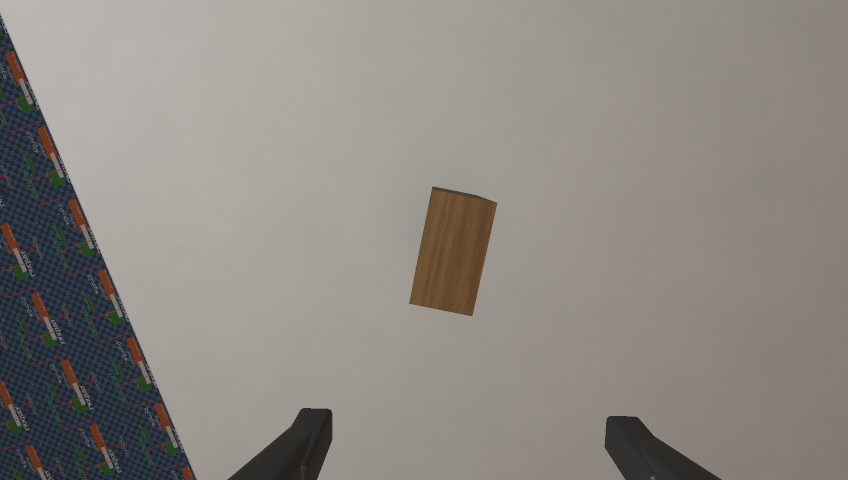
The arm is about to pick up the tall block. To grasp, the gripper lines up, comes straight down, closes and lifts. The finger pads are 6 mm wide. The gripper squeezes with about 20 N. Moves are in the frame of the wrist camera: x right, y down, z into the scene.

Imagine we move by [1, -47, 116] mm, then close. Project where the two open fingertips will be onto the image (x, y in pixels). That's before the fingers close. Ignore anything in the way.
[380, 236] and [519, 239]

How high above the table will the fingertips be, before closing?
49 mm

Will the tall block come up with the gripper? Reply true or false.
true
